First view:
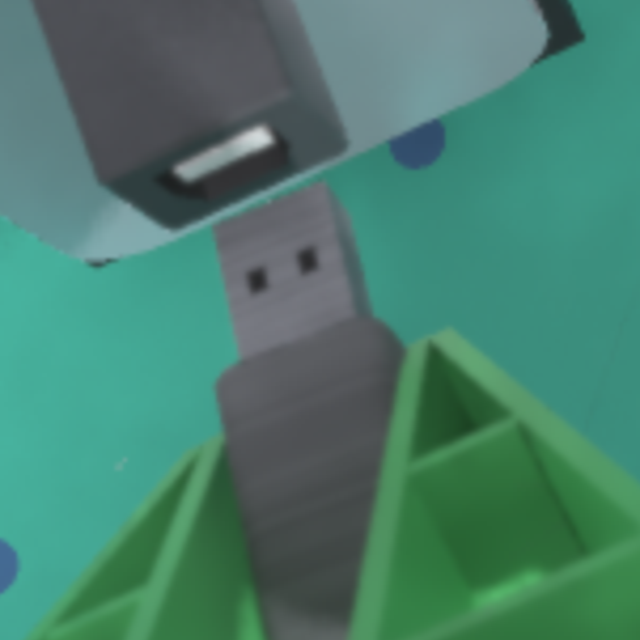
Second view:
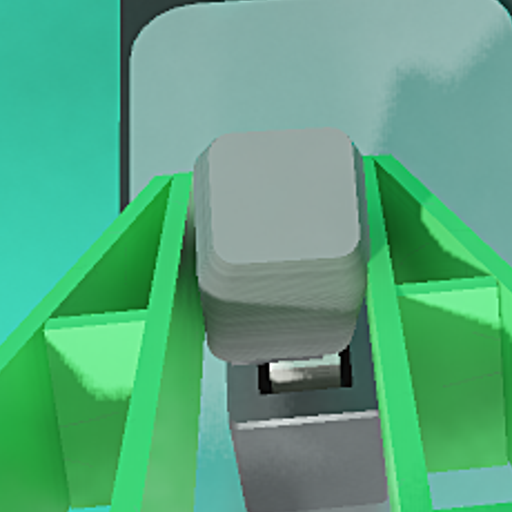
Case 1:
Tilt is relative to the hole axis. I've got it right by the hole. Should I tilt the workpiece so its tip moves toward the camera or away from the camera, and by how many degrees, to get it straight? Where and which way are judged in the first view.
Tip toward the camera, 16°
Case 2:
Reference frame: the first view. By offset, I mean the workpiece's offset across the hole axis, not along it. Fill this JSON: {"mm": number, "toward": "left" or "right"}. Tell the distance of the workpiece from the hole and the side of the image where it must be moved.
{"mm": 2.3, "toward": "left"}
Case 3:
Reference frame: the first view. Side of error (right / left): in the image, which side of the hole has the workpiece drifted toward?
Right
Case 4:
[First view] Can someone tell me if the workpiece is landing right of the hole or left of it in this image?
It's landing right of it.
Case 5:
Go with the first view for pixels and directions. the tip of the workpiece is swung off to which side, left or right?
right
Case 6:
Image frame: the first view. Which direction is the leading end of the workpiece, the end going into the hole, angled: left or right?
right
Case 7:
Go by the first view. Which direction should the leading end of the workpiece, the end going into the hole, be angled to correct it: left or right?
left
